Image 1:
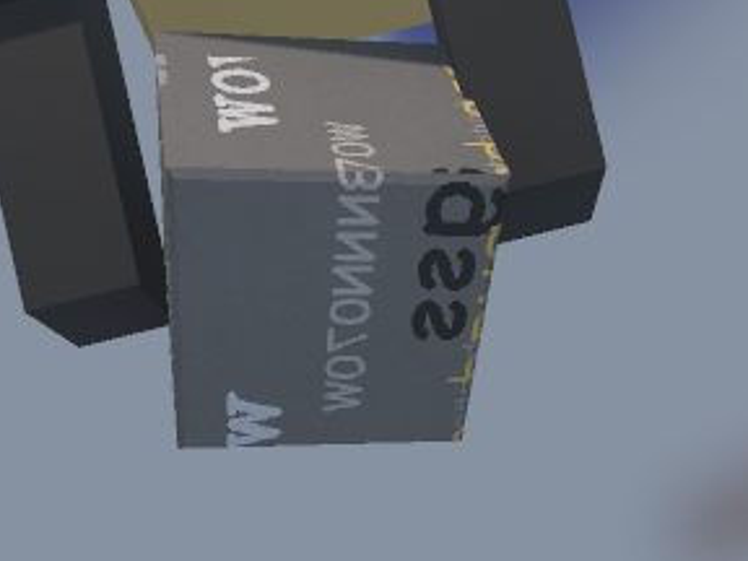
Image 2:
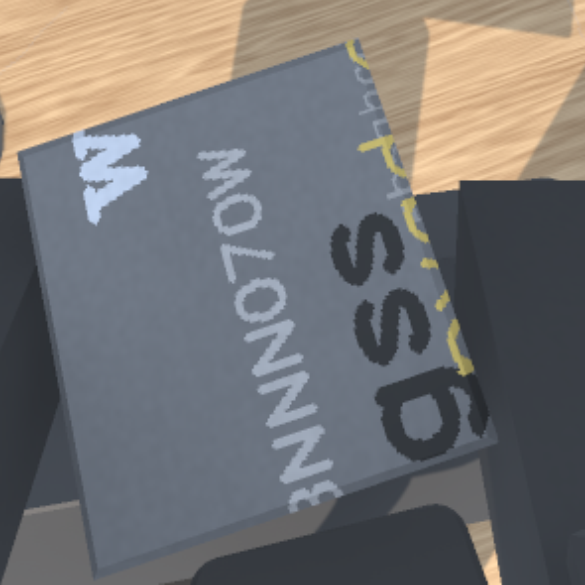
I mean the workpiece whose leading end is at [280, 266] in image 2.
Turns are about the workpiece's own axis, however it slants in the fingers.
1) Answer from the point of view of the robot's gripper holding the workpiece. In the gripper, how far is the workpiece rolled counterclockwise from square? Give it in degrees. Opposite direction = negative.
18

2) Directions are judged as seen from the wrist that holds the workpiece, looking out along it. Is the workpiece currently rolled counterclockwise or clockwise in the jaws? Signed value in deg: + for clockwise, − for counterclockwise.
-18

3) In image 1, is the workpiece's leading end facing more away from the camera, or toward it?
toward
